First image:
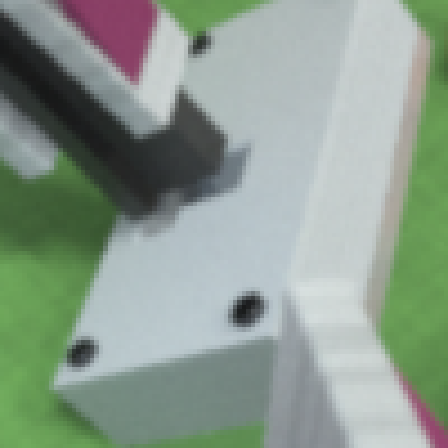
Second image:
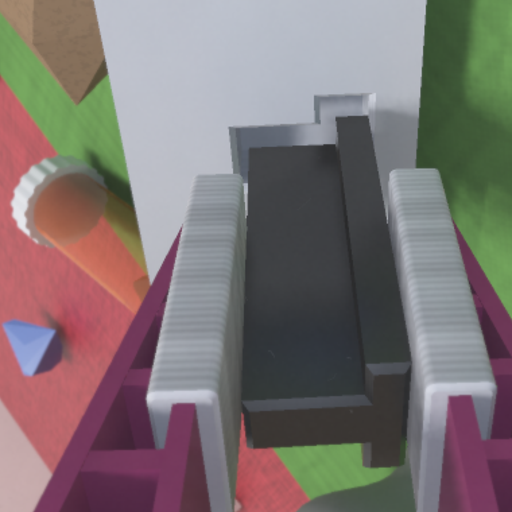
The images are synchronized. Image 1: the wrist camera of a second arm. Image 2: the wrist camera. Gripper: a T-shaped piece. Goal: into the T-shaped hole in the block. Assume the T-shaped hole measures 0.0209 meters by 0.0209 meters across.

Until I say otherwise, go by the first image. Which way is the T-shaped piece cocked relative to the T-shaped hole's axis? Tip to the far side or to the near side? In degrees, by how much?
0 degrees

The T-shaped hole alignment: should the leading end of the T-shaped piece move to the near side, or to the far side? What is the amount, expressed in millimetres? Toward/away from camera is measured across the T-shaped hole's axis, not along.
0.6 mm to the near side

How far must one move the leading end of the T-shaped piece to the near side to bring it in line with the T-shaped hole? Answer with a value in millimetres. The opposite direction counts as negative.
0.6

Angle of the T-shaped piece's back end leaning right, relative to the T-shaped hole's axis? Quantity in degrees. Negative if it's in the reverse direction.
0

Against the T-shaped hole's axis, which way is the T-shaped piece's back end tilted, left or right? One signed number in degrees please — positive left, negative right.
0
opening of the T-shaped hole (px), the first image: [196, 179]
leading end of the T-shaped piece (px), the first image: [186, 174]
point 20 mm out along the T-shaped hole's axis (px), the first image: [125, 104]
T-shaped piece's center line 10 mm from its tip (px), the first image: [151, 137]
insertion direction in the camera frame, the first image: [0.68, 0.59, 0.44]
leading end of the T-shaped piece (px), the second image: [308, 163]
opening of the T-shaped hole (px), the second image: [303, 156]
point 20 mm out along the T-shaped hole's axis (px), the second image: [308, 239]
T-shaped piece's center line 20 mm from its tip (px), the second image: [314, 248]
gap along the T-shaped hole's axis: 1.9 mm
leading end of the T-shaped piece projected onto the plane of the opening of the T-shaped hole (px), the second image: [308, 156]
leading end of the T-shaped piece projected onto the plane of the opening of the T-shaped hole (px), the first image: [193, 181]
